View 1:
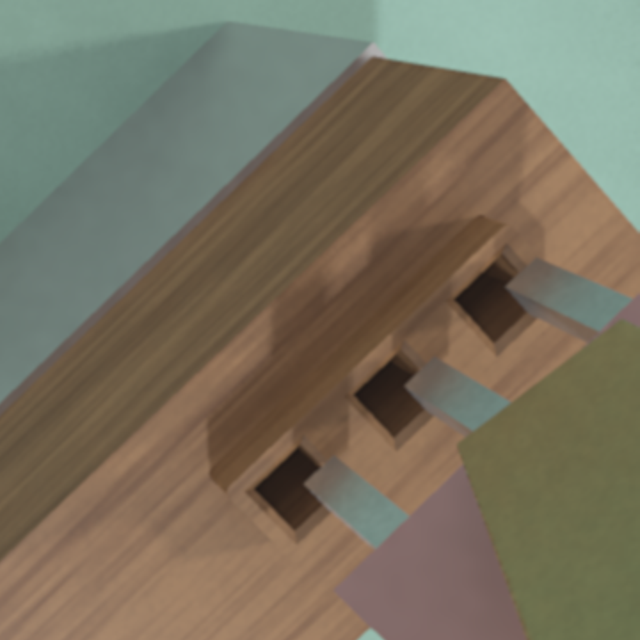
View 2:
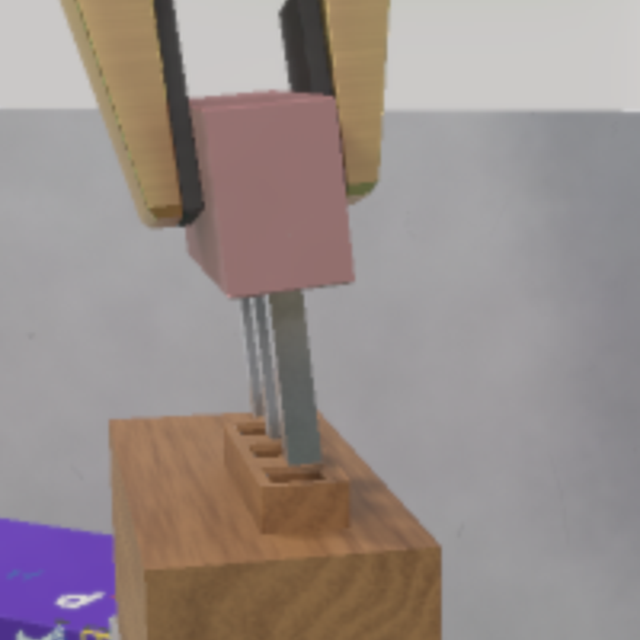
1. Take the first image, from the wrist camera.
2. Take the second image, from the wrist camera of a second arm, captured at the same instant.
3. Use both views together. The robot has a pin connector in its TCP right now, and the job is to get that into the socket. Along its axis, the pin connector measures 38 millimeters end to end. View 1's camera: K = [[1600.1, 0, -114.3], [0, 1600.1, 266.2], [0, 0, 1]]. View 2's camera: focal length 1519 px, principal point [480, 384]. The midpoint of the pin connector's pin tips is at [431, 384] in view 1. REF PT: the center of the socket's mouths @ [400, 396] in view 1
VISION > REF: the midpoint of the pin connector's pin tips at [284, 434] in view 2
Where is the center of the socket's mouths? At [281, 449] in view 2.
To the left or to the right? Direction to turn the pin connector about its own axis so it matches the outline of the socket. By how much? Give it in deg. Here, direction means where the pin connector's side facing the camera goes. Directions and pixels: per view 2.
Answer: 0 degrees

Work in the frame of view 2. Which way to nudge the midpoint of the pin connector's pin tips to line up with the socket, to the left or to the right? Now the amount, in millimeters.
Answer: 0.3 mm left

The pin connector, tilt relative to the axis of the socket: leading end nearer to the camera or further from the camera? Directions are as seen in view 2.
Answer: further

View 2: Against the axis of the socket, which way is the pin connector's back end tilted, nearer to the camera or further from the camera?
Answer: nearer

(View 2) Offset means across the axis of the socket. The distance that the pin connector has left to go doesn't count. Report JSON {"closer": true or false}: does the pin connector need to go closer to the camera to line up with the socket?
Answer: {"closer": false}

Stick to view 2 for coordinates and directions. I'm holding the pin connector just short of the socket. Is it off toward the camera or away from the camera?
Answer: It's off toward the camera.
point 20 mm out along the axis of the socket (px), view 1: [508, 468]
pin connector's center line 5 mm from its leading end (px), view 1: [462, 403]
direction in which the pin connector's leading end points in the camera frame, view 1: [-0.18, -0.25, 0.95]
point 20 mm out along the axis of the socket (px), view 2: [278, 279]
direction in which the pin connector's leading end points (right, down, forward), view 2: [0.09, 0.97, 0.23]
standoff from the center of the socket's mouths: 2.3 mm
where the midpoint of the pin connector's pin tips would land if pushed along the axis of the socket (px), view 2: [284, 453]
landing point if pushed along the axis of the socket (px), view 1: [420, 377]

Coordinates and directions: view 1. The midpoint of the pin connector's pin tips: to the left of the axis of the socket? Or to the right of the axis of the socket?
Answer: right

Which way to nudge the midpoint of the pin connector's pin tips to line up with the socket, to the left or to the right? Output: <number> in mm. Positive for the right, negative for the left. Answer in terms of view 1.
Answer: -1.7
